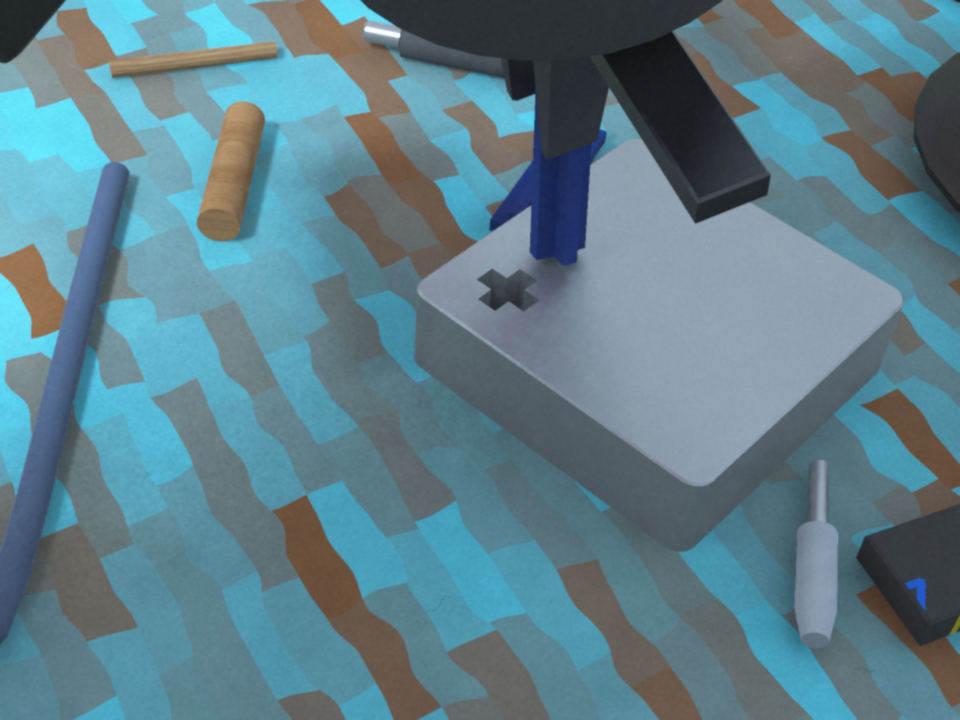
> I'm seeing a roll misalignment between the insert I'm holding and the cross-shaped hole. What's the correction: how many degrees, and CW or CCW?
23° CCW
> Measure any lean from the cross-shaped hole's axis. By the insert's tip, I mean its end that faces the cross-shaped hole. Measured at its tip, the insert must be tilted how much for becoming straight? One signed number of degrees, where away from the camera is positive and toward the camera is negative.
+9°
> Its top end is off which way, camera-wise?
Away from the camera.
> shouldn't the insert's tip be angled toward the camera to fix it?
no
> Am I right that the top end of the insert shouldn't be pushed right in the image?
No
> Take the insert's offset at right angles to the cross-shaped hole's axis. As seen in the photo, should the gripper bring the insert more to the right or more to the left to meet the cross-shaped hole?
It should bring it more to the left.
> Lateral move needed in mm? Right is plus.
-9 mm
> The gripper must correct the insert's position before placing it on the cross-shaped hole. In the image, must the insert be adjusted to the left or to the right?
To the left
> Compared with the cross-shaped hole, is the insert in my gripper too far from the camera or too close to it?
It's too far from the camera.
